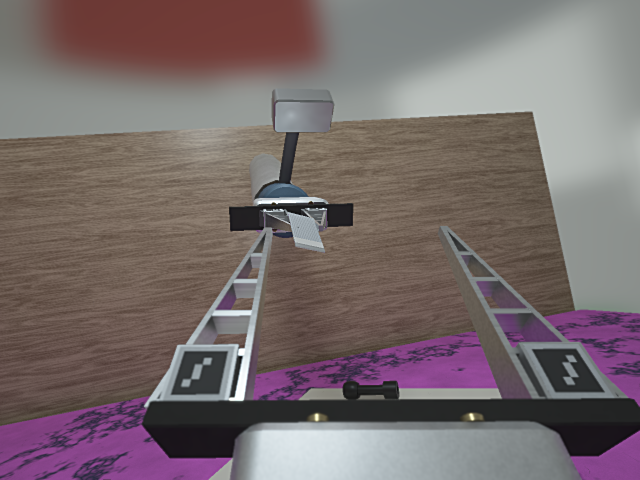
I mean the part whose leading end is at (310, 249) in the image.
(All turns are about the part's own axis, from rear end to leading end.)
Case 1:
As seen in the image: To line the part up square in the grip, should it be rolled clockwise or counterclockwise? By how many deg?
counterclockwise, 18 degrees
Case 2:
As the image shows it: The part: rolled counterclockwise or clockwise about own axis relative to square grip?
clockwise
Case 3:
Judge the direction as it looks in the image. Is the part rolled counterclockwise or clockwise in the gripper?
clockwise
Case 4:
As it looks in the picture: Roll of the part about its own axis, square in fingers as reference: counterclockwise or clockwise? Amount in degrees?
clockwise, 18 degrees
